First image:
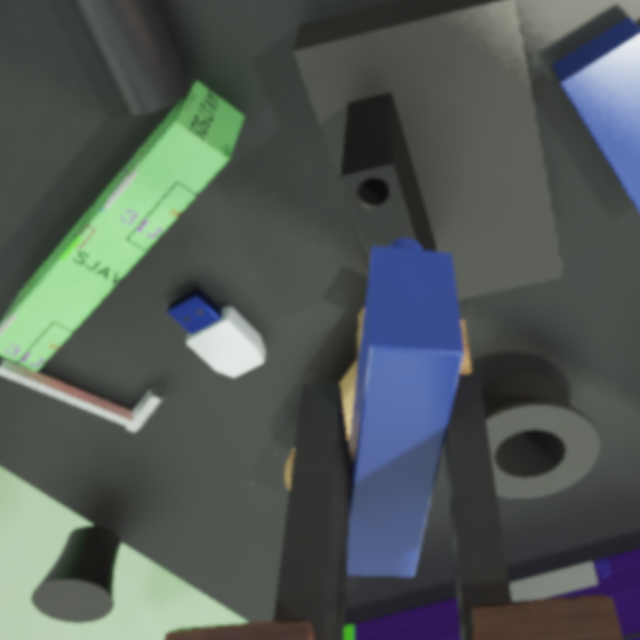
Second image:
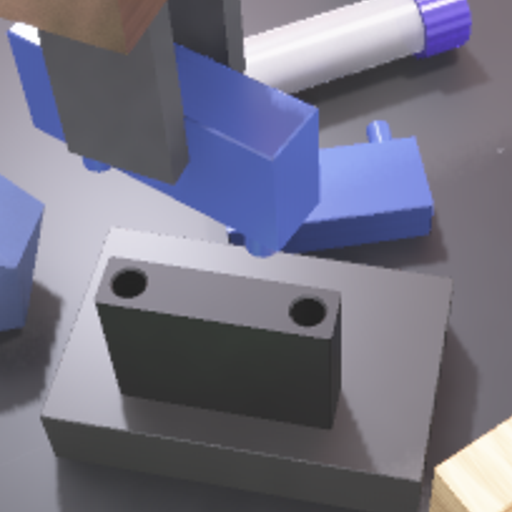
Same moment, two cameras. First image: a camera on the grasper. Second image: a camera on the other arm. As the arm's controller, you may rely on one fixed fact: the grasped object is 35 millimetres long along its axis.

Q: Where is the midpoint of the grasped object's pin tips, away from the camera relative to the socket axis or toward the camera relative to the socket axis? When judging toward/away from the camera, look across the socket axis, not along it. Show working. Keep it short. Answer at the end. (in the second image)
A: The second image: leading end at (179, 202), socket at (217, 296)
The first image: leading end at (393, 329), socket at (396, 261)
Let g be the gap along the axis, d the offset away from the second image's camera, and s the offset to the right in the second image
s ≈ -4.5 mm
In the second image it looks 18.1 mm out along the axis: 0.57 g + 0.82 d + 0.01 s = 18.1
In the first image it looks 13.1 mm out along the axis: 0.59 g - 0.46 d + 0.66 s = 13.1
Solving: g = 28.9 mm, d = 2.1 mm
=> away
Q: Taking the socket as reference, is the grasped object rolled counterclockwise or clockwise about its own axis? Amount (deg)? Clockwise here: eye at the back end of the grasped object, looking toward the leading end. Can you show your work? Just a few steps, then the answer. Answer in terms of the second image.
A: Across its leading end, its midline runs from (87, 155) to (277, 252)
Matched to the socket, that would run from (67, 185) to (295, 219)
So it's rolled about 22° clockwise
=> clockwise, 22°
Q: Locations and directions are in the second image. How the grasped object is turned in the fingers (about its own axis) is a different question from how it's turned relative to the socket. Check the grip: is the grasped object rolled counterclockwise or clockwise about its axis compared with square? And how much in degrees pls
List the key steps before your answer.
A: Across its leading end, its midline runs from (87, 155) to (277, 252)
Square in the fingers, that would run from (76, 169) to (288, 237)
So it's rolled about 10° clockwise
=> clockwise, 10°
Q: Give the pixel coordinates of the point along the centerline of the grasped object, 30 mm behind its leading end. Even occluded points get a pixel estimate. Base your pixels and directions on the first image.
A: (394, 453)
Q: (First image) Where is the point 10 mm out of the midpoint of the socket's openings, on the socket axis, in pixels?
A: (396, 288)
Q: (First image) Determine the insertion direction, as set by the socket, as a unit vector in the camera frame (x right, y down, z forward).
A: [-0.07, -0.56, 0.83]
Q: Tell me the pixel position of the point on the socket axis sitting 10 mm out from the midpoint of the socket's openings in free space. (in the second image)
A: (213, 267)
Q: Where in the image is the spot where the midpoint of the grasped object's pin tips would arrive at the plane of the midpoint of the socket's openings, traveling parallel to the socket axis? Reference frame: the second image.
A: (194, 291)
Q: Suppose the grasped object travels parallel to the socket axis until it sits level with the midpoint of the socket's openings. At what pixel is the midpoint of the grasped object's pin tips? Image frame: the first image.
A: (391, 243)
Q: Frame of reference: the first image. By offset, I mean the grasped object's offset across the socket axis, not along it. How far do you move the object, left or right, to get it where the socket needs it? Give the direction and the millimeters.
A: 0.9 mm right
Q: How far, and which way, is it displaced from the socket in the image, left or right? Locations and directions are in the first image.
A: 0.9 mm left
